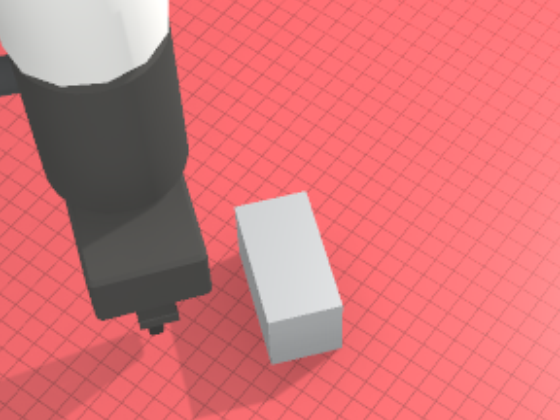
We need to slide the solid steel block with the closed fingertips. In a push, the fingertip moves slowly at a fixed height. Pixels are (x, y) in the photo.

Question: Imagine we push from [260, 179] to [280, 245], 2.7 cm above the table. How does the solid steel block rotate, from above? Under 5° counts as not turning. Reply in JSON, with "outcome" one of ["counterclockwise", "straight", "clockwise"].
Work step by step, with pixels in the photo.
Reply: In the photo, it goes mostly down.
The center of mass is at [288, 278]. Projected to the push's height, it's at [288, 269].
The push's line passes through the center of mass.
Pushing down, through the center of mass, slides it with almost no turn.
Answer: {"outcome": "straight"}
